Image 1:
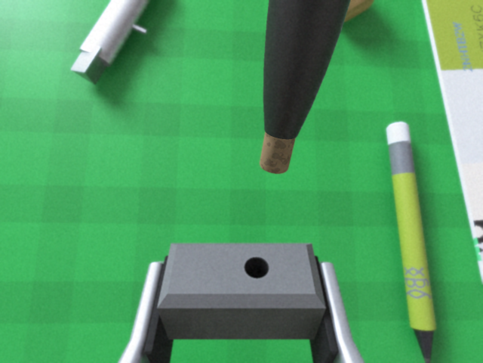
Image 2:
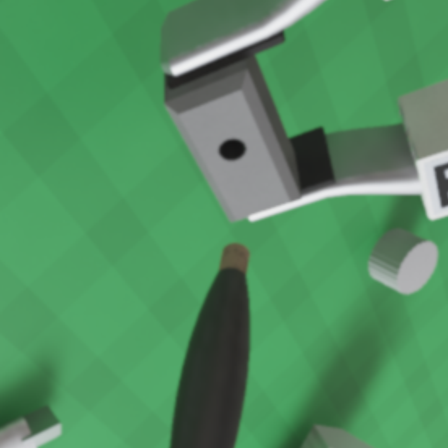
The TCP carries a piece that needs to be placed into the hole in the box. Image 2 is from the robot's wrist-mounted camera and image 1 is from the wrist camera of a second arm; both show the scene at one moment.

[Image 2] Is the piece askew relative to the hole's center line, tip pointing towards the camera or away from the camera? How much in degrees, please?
Away, 4°
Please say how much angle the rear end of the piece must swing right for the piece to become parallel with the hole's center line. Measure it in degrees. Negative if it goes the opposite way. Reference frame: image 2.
+10
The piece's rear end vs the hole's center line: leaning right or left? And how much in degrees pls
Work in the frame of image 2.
Left, 10°
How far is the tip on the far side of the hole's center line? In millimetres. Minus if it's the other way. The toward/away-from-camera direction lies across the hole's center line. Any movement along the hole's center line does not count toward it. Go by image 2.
-1.6
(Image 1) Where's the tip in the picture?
(273, 166)
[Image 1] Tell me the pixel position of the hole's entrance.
(256, 267)
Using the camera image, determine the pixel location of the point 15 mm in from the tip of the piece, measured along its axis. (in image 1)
(296, 58)
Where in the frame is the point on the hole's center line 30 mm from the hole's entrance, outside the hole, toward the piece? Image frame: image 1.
(263, 141)
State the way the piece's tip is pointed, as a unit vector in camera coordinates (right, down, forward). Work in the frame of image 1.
[-0.12, 0.83, 0.54]
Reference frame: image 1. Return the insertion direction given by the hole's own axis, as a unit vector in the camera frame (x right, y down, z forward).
[0.00, 0.75, 0.66]
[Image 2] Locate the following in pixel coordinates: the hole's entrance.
(232, 149)
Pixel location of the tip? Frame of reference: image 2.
(236, 252)
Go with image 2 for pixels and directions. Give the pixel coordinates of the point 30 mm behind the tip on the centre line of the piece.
(206, 420)
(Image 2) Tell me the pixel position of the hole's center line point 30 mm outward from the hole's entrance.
(242, 280)
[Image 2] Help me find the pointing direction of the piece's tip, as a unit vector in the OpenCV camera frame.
[0.19, -0.77, 0.61]
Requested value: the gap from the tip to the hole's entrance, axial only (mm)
25.6 mm
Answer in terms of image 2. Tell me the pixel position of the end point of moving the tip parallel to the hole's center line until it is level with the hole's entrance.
(228, 143)
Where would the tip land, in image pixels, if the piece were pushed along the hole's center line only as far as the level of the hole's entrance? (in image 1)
(264, 266)
